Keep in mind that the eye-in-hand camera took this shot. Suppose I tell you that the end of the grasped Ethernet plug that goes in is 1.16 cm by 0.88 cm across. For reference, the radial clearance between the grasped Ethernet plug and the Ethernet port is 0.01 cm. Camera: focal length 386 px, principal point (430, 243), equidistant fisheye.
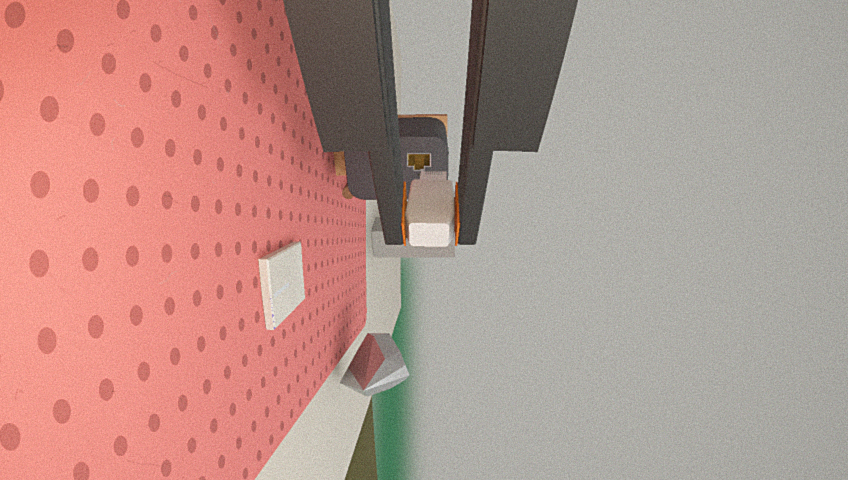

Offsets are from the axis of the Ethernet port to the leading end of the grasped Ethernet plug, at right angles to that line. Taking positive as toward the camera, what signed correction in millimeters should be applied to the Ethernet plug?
-2.7 mm
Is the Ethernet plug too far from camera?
No
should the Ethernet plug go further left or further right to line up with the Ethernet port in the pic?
further left
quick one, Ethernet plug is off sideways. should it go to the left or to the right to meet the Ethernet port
to the left
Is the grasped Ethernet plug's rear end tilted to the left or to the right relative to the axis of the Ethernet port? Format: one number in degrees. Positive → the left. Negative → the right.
2.4
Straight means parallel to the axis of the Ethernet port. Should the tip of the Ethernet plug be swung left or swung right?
It should be swung left.
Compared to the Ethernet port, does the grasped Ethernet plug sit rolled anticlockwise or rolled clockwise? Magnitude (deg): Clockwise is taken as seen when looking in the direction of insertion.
0.0 deg
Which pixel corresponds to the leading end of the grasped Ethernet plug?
(433, 177)
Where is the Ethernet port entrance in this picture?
(418, 160)
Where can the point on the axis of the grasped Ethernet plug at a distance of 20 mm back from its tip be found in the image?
(432, 197)
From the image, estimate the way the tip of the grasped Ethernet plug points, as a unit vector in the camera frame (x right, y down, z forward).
[0.04, -0.57, 0.82]
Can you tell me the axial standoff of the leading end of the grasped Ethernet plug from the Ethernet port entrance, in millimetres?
27.6 mm
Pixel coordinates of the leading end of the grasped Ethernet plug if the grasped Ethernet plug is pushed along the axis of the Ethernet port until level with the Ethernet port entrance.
(433, 155)
